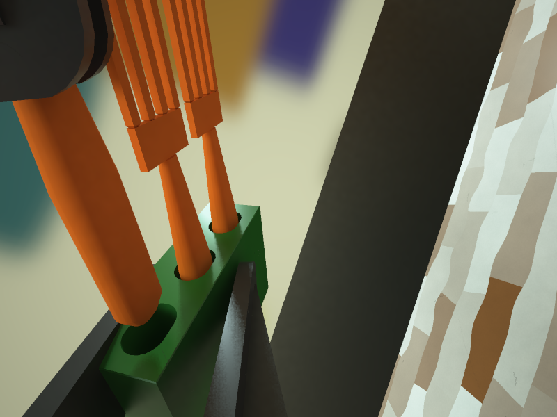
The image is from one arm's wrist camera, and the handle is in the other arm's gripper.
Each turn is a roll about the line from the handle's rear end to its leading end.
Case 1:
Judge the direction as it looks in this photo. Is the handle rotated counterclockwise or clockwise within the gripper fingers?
Clockwise
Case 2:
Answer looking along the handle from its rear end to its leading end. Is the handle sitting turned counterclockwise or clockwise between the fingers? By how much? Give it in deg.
Clockwise, 29 degrees
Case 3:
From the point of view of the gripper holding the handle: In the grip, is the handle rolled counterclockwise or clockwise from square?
Clockwise
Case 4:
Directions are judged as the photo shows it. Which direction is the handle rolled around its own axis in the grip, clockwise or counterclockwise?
Clockwise
